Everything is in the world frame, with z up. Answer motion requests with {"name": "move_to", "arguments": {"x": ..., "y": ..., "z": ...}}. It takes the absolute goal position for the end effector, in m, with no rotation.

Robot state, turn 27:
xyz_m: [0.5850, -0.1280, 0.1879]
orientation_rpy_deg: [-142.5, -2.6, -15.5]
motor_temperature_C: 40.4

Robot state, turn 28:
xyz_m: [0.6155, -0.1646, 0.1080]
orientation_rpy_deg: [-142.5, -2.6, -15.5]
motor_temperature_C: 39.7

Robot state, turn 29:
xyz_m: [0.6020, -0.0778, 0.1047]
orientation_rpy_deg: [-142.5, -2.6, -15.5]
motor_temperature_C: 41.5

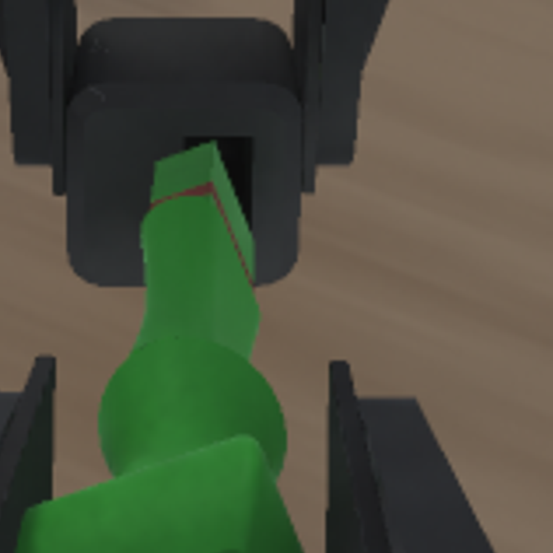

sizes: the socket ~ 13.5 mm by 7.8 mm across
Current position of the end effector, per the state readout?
[0.6020, -0.0778, 0.1047]

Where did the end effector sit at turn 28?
[0.6155, -0.1646, 0.1080]
